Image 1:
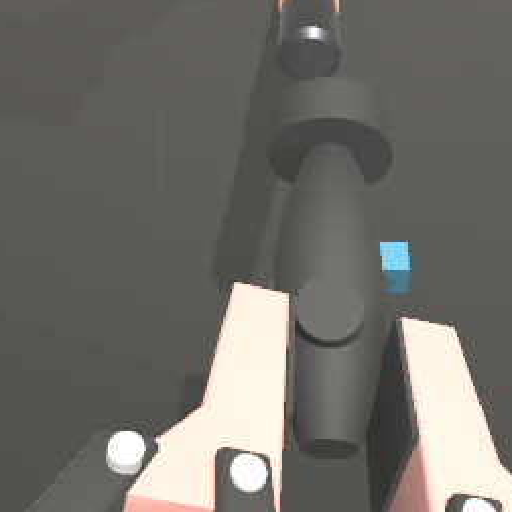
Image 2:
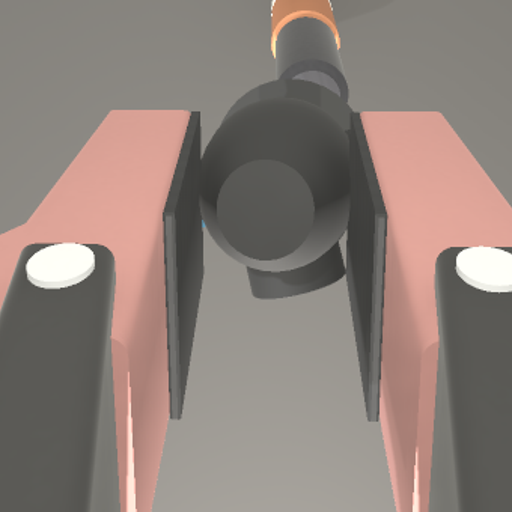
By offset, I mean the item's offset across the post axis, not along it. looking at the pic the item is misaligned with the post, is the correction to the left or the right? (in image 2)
to the right

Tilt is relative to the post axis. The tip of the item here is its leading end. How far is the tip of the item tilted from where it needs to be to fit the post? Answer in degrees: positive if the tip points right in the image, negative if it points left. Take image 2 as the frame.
+2°

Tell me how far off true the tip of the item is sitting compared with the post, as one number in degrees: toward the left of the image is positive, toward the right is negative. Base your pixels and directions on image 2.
-2°

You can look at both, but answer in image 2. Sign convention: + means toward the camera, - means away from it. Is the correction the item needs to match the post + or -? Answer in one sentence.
The correction is -.

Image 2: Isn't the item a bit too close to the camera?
Yes

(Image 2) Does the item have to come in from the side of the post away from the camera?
No

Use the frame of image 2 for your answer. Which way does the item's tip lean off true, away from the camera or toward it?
Away

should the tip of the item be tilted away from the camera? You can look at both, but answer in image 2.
no
